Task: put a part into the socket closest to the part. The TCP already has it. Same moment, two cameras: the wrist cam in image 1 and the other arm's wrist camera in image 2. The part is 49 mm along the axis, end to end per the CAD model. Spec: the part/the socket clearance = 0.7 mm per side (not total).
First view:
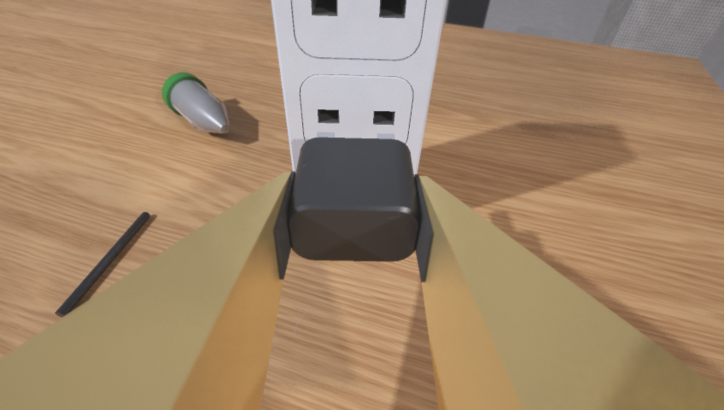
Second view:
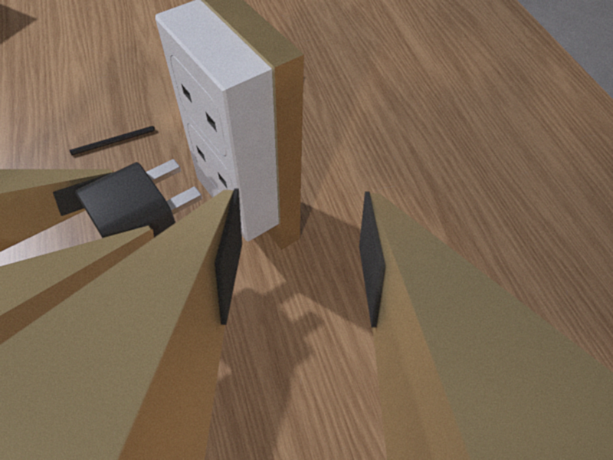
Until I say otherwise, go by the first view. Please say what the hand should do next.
It's lined up and straight, so guide it straight in.
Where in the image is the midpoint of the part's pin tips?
(355,136)
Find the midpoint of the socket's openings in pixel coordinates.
(356,117)
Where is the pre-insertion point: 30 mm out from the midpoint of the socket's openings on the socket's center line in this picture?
(355,164)
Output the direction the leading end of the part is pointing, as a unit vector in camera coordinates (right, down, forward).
[0.00, -0.70, 0.72]
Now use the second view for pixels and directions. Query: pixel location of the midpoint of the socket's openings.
(211,166)
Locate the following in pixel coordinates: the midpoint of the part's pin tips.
(188,178)
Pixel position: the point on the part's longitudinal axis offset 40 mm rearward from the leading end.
(113,216)
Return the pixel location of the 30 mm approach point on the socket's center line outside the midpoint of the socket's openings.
(158,193)
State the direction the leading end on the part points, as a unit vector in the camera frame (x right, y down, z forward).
[0.80, -0.49, 0.35]
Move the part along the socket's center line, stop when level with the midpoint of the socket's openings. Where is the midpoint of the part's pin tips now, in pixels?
(211,166)
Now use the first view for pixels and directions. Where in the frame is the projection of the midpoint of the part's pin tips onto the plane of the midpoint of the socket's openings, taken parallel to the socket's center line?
(356,117)
